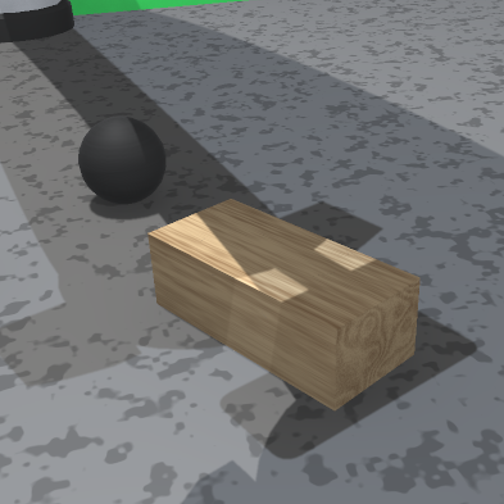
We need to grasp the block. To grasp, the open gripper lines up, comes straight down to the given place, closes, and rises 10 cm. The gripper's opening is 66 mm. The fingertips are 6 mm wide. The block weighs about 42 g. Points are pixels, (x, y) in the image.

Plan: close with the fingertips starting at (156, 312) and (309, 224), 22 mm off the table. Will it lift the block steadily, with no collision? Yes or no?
Yes
